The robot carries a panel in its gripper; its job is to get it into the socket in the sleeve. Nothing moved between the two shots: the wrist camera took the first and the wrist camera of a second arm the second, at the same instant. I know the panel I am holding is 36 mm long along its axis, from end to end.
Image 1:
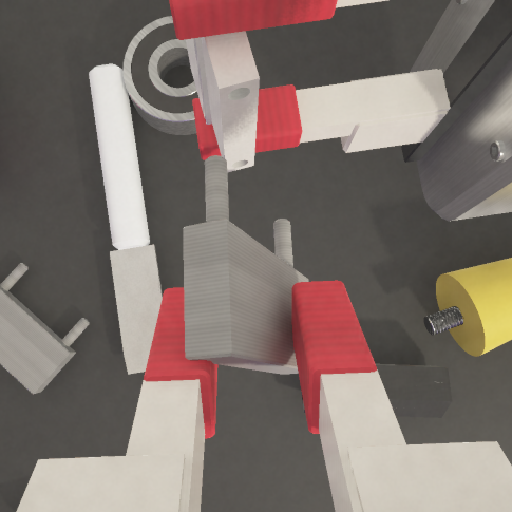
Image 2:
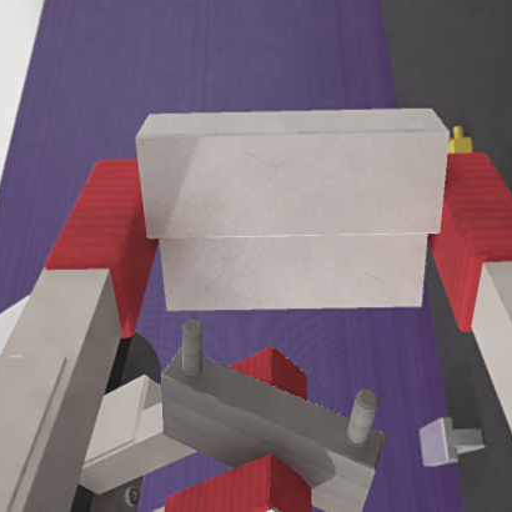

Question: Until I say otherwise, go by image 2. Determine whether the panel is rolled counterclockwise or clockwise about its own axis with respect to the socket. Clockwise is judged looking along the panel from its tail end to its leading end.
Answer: counterclockwise
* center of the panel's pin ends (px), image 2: x=276, y=360
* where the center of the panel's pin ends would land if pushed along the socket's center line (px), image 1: x=234, y=129
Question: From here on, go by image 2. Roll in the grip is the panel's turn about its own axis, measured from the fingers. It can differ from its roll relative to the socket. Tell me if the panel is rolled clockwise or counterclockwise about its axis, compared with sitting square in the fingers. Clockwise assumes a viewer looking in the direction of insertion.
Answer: counterclockwise
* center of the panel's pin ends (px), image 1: x=253, y=194
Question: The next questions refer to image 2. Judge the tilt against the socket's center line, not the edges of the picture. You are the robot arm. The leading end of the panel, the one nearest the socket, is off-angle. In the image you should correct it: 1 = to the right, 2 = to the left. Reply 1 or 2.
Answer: 2
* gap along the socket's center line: 14.8 mm
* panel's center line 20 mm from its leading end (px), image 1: x=258, y=287
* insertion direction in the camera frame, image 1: [-0.26, -0.96, 0.14]
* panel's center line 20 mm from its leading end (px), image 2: x=268, y=421
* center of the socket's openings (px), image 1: x=239, y=134
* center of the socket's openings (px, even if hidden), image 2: x=293, y=295
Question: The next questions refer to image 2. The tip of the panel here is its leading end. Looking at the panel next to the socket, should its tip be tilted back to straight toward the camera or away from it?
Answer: Its tip should be tilted back away from the camera.
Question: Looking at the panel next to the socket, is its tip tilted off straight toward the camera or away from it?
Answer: Its tip is tilted off toward the camera.
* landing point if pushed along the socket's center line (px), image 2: x=274, y=292
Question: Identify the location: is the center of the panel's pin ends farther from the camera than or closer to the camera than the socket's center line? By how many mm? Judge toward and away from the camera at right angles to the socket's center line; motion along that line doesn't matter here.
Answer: 1.1 mm farther
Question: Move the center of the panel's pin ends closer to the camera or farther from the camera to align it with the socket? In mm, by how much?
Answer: 1.1 mm closer
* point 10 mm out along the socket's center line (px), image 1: x=251, y=176
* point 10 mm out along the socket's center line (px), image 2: x=293, y=342
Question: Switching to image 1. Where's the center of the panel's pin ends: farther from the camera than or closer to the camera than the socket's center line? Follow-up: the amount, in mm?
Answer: 3.3 mm closer
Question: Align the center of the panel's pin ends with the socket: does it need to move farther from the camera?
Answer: yes
